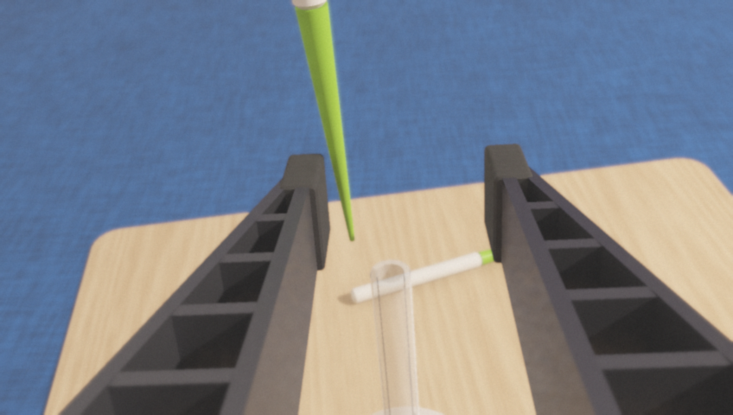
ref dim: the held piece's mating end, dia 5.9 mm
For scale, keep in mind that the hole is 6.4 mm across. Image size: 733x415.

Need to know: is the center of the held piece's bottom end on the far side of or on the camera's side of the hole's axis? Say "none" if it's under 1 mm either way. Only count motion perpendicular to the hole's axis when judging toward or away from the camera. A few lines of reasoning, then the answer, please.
Tip at (352,240), hole at (390,273)
Gap along the axis ≈ 12.6 mm
Pushed straight in, it lands at (357,283)
Its miss has a component of 7.5 px towards the camera
Scale that way ≈ 2.94 px/mm
Offset = 7.5 / 2.94 = 2.6 mm
Answer: camera's side
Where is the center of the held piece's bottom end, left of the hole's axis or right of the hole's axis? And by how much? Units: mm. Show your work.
Tip at (352,240), hole at (390,273)
Gap along the axis ≈ 12.6 mm
Pushed straight in, it lands at (357,283)
Its miss has a component of 33.9 px left
Scale that way ≈ 4.43 px/mm
Offset = 33.9 / 4.43 = 7.7 mm
Answer: left, 7.7 mm
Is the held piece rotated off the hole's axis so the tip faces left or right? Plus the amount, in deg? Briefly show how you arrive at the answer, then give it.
Tip at (352,240)
50 mm back along its center line: (313,17)
If it were straight, that would be at (327,20)
The difference has a component of 13.9 px left
At about 5.61 px/mm, that's 13.9 / 5.61 = 2.5 mm
Its top leans asin(2.5 / 50) = 3° that way, so its tip points right
Answer: right, 3°
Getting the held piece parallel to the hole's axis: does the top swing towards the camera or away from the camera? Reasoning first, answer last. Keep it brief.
Tip at (352,240)
50 mm back along its center line: (313,17)
If it were straight, that would be at (327,20)
The difference has a component of 4.7 px away from the camera
At about 2.2 px/mm, that's 4.7 / 2.2 = 2.1 mm
Its top leans asin(2.1 / 50) = 2° that way, so its tip points towards the camera
Answer: towards
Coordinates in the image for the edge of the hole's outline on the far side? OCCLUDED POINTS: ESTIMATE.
(389,263)
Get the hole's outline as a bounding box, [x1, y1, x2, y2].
[376, 263, 404, 282]
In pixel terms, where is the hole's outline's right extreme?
(404,271)
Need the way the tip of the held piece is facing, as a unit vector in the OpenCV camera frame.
[0.13, 0.82, 0.55]
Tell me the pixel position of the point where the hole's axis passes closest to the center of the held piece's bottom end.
(386,229)
